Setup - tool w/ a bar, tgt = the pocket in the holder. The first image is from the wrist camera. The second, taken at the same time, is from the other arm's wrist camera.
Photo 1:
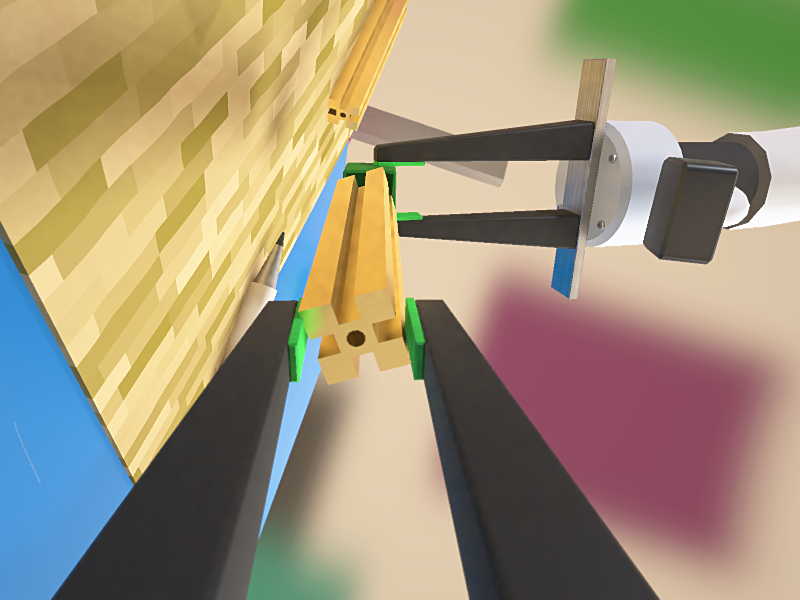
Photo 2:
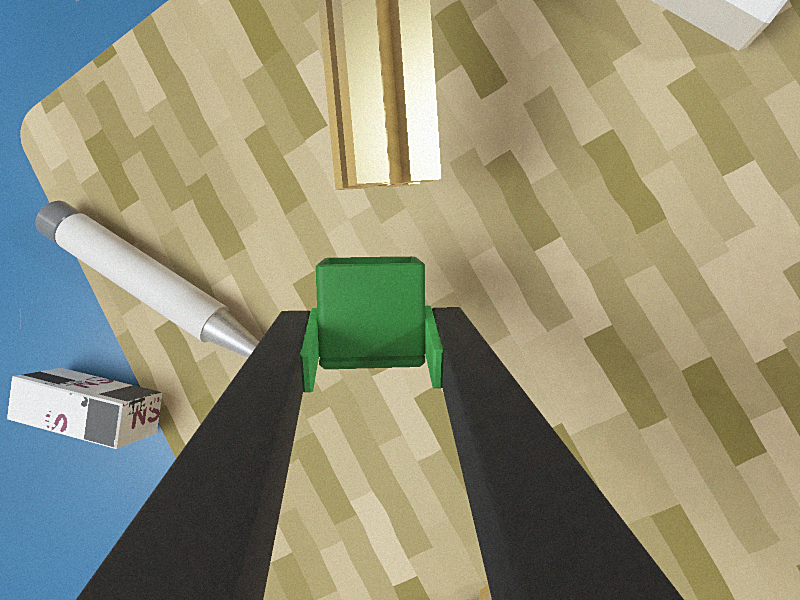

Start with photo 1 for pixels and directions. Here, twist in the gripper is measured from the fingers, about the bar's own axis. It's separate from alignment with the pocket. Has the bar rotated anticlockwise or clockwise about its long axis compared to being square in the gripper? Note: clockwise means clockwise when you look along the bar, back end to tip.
anticlockwise
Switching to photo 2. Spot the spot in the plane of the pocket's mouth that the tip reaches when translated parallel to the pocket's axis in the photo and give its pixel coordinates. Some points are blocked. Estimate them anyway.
(387, 259)
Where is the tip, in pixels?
(385, 184)
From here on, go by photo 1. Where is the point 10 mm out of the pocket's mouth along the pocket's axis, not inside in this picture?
(369, 201)
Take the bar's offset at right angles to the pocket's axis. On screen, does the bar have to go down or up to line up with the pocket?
Down
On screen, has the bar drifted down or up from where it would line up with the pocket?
Up
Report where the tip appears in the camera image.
(367, 195)
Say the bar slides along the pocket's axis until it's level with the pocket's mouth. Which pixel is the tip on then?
(368, 187)
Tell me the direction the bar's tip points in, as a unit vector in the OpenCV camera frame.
[-0.03, -0.44, 0.90]
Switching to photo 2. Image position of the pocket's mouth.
(370, 260)
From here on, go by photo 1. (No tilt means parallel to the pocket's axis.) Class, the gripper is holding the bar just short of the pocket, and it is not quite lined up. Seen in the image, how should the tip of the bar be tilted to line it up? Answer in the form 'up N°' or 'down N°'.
down 4°
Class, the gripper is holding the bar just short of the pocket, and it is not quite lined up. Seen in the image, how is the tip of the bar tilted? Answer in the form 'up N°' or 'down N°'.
up 4°
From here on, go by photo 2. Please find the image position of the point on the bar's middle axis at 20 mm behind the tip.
(379, 98)
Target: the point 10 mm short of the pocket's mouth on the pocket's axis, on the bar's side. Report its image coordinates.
(369, 218)
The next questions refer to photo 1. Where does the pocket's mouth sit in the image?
(369, 196)
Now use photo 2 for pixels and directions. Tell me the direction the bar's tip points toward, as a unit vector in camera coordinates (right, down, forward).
[0.08, 0.98, 0.16]
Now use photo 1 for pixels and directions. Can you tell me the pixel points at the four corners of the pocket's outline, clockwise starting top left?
(346, 172), (393, 173), (392, 220), (346, 219)
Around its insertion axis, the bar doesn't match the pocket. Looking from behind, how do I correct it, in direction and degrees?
Clockwise by 17°
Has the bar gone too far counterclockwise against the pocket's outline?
Yes
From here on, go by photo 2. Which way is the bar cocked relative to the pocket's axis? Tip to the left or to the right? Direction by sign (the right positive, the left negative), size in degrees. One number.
4
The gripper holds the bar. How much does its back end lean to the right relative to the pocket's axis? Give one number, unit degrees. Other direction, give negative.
-4
